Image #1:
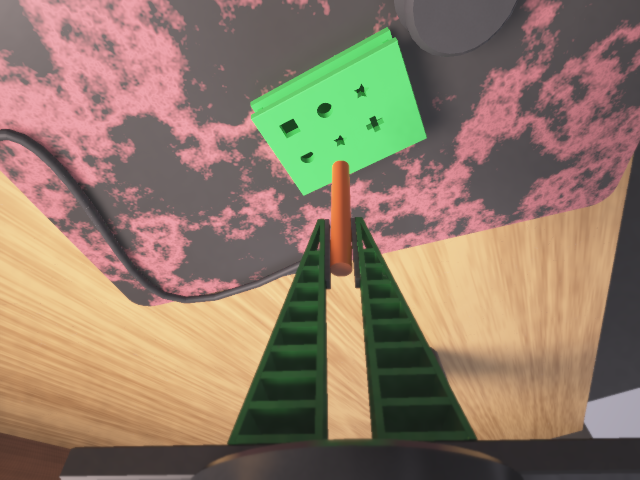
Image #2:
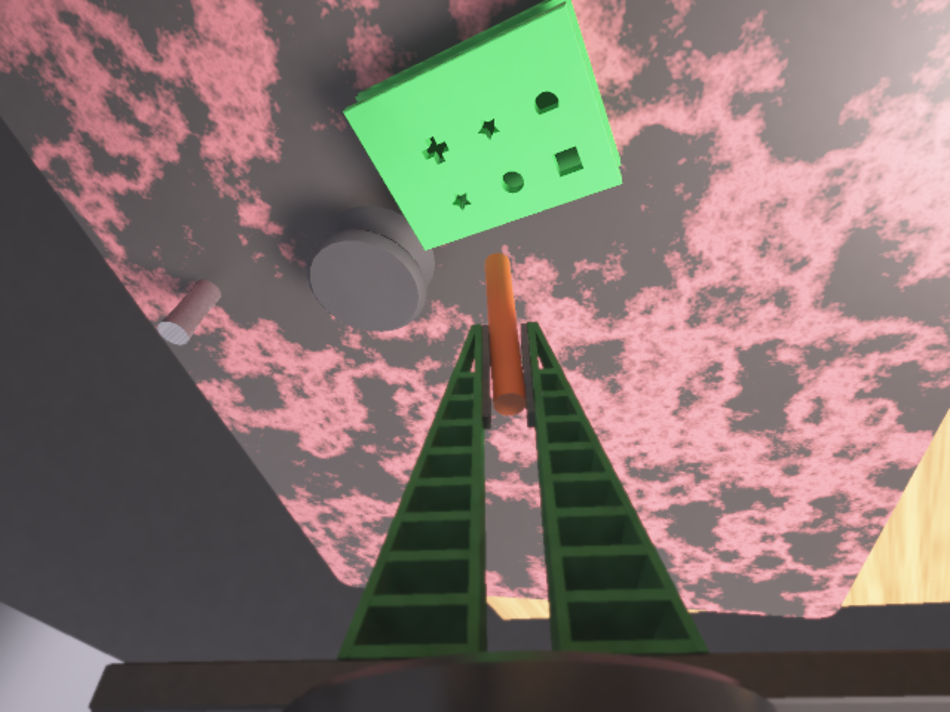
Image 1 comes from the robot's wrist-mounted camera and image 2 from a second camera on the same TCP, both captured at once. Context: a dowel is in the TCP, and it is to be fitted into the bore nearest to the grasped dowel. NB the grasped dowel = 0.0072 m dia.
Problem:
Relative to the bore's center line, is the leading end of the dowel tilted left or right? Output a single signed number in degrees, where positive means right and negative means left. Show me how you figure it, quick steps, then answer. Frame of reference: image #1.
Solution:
Leading end at [340, 167]
50 mm back along its center line: [341, 259]
If it were straight, that would be at [367, 256]
The difference has a component of 25.9 px left
At about 3.07 px/mm, that's 25.9 / 3.07 = 8.4 mm
Its back end leans asin(8.4 / 50) = 10° that way, so its leading end points right
=> +10
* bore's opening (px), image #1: [325, 110]
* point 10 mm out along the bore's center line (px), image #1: [328, 120]
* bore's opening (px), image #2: [512, 182]
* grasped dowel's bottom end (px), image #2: [497, 263]
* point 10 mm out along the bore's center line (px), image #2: [509, 196]
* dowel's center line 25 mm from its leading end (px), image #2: [502, 318]
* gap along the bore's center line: 49.7 mm
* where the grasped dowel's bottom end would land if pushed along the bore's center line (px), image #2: [514, 183]
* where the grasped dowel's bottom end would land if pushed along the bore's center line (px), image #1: [323, 110]
